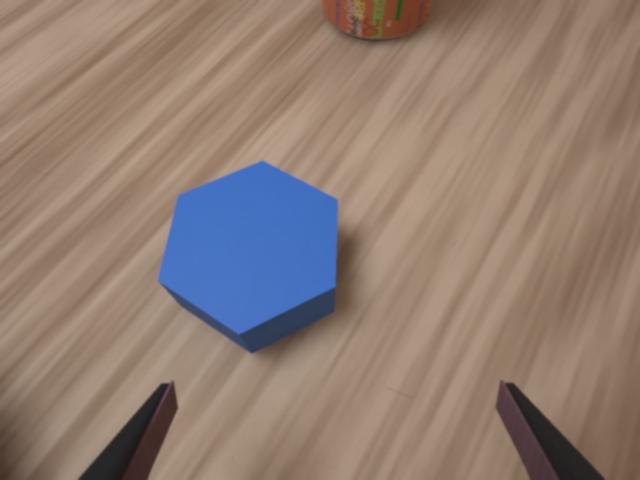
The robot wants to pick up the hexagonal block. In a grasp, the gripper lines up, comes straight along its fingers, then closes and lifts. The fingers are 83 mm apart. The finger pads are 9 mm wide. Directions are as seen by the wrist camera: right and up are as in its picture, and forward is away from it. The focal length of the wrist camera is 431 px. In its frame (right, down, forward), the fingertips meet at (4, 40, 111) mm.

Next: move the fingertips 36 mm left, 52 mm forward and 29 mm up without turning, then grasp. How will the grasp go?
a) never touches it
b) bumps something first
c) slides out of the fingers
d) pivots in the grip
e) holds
e

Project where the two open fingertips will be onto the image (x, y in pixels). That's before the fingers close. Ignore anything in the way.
(126, 269) and (344, 268)
